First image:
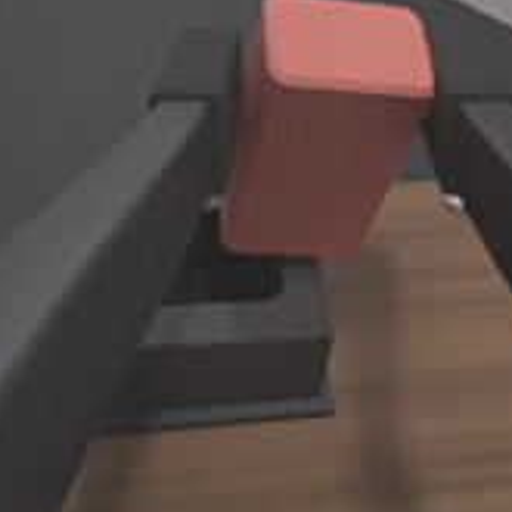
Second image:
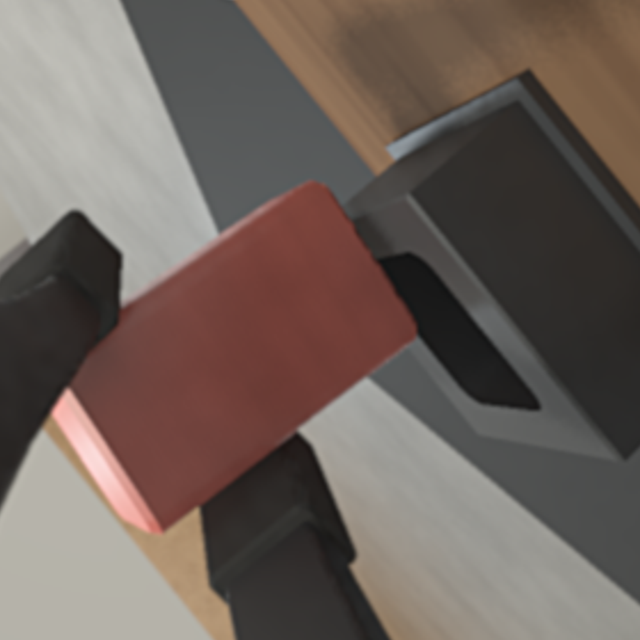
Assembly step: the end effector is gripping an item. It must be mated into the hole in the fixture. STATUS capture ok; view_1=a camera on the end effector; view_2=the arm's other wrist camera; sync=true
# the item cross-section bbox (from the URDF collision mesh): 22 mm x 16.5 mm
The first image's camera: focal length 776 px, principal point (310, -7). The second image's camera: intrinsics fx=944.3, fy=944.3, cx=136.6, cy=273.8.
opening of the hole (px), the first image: (205, 253)
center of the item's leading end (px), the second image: (343, 264)
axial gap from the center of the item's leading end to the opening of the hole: 2.8 mm
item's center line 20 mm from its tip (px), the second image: (214, 356)

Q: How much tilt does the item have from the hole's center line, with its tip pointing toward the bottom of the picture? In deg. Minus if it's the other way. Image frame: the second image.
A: 4

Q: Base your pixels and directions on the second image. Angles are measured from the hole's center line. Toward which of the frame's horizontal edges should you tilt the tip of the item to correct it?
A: Toward the top edge

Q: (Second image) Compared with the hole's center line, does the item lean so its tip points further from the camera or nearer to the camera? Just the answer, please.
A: further

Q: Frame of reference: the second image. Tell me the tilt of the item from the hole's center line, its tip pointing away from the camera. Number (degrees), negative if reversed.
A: 8

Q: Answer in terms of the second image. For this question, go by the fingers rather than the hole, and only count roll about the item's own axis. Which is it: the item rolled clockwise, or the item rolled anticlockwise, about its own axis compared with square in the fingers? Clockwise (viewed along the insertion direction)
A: anticlockwise
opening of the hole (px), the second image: (447, 332)
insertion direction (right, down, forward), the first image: [-0.11, 0.83, 0.54]

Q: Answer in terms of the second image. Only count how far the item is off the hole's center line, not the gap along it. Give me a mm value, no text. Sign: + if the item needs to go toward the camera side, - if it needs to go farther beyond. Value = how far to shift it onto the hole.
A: 2.1

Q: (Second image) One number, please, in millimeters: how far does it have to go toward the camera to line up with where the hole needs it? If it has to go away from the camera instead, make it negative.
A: +2.1 mm
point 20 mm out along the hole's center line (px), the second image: (321, 445)
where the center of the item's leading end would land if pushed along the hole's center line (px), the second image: (360, 249)
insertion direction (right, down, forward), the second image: [0.76, -0.63, 0.15]

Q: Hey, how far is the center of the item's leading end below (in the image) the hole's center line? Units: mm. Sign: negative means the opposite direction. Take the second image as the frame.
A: -14.0

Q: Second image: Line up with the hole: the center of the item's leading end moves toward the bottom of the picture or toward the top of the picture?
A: down
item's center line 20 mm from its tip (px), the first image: (317, 130)
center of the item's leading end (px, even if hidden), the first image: (288, 211)
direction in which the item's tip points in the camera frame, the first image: [-0.23, 0.75, 0.62]
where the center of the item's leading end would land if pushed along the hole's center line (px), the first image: (286, 223)

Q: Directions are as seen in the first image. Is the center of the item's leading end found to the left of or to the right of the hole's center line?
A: right

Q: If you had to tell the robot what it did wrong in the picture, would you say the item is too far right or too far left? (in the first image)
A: I'd say it's too far right.
